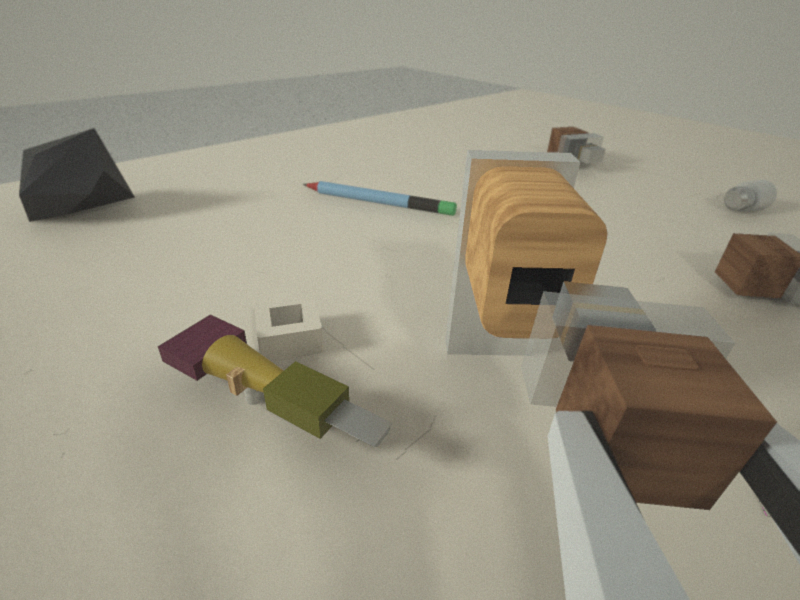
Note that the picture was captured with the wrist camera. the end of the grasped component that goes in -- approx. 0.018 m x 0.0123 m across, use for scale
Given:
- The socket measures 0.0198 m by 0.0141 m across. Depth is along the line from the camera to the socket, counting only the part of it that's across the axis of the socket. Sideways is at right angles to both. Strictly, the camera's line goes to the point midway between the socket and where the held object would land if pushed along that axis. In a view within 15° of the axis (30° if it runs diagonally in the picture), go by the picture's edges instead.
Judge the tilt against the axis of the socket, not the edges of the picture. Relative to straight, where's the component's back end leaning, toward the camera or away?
It's leaning toward the camera.

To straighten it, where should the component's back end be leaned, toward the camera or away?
It should be leaned away from the camera.

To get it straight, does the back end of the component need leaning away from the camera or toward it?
Away from the camera

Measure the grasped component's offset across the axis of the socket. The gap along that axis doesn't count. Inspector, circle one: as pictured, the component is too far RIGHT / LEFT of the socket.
Right

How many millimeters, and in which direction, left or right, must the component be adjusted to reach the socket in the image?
10 mm, left

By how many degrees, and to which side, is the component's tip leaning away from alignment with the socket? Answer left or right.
3 degrees, right

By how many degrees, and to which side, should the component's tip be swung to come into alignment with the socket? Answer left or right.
3 degrees, left

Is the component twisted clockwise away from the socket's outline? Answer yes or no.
Yes

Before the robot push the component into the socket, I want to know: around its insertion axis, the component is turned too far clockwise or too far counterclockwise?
Too far clockwise

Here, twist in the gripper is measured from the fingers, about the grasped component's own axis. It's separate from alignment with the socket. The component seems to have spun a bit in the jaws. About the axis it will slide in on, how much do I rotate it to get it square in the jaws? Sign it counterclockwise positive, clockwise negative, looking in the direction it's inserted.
3°

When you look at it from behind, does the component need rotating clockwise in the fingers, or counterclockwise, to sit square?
counterclockwise
